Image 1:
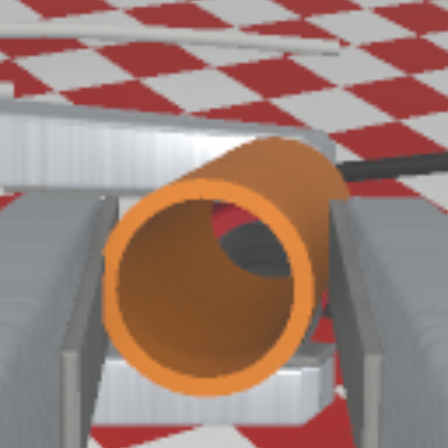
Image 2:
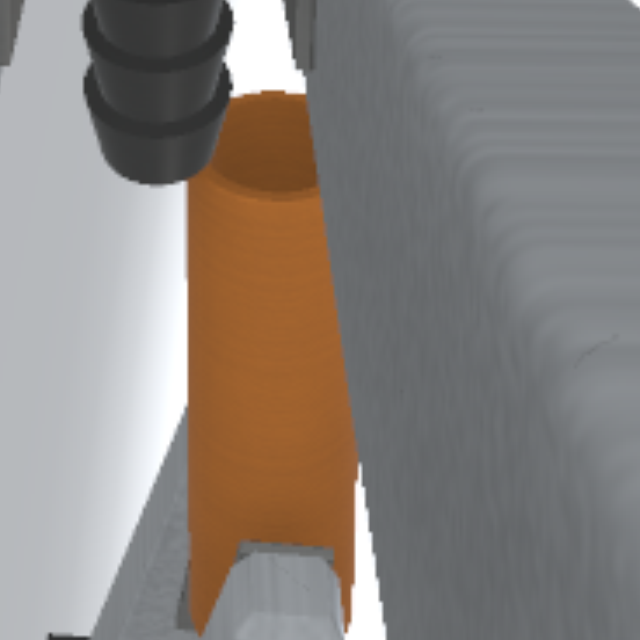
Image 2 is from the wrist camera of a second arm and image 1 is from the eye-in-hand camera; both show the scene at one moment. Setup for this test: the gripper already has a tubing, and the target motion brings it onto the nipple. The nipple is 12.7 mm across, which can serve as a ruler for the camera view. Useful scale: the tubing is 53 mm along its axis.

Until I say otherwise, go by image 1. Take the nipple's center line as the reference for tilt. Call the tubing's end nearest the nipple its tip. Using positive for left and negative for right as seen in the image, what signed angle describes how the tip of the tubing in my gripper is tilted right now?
-7°
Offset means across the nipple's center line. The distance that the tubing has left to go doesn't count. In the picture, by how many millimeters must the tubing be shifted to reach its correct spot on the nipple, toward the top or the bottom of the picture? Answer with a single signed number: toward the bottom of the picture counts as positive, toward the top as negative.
+10.4 mm
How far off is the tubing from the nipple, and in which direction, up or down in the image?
10.4 mm up
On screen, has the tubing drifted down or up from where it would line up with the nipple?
Up
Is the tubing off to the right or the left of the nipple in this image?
The right
